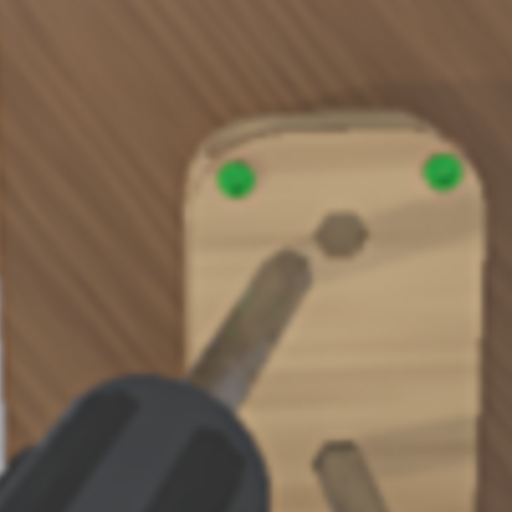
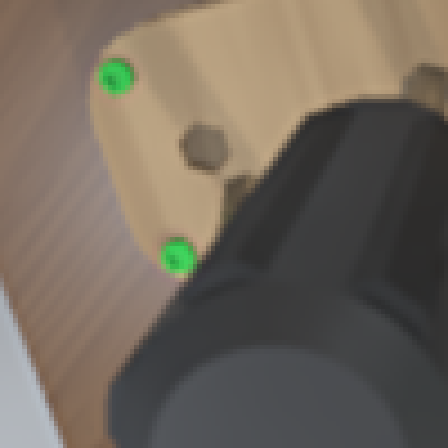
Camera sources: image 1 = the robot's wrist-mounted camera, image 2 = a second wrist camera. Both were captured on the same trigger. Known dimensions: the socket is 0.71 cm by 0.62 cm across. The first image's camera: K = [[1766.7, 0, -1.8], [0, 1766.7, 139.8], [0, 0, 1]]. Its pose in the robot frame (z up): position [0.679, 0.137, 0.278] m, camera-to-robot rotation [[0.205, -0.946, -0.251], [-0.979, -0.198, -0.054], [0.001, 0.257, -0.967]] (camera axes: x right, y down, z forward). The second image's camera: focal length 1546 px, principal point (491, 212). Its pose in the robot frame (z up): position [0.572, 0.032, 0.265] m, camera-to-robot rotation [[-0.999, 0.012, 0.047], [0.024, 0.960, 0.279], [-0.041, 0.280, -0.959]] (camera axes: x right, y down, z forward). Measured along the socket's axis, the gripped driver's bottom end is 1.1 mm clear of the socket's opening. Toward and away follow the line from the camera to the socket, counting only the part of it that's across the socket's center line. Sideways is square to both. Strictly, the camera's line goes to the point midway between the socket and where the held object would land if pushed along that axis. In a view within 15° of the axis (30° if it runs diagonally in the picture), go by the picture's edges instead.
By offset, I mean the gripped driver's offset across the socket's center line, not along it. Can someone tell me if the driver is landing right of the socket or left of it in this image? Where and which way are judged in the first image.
It's landing left of it.
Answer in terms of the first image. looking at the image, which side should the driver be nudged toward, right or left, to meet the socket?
right
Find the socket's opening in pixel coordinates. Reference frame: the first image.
(341, 235)
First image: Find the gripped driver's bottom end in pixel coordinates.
(288, 271)
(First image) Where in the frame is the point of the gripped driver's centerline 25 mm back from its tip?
(246, 339)
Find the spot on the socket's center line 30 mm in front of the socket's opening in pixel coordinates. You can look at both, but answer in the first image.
(392, 320)
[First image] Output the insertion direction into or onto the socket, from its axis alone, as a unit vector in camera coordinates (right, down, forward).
[0.00, -0.26, 0.97]
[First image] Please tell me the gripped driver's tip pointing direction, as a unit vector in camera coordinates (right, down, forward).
[0.34, -0.24, 0.91]
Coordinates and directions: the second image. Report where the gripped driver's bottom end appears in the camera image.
(247, 190)
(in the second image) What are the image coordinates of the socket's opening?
(204, 148)
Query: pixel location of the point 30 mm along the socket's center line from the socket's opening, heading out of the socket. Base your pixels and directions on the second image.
(147, 210)
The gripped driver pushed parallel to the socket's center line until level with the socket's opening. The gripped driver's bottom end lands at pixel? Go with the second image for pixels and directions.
(248, 188)
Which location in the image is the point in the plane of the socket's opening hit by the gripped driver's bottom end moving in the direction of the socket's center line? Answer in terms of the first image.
(287, 268)
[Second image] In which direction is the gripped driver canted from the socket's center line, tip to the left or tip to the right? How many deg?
Unclear from this view: somewhere between 18° left and 44° right. A closer look or another angle would help.
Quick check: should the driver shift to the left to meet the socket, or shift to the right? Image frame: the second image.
It should shift to the left.
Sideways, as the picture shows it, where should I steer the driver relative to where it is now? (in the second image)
Further left
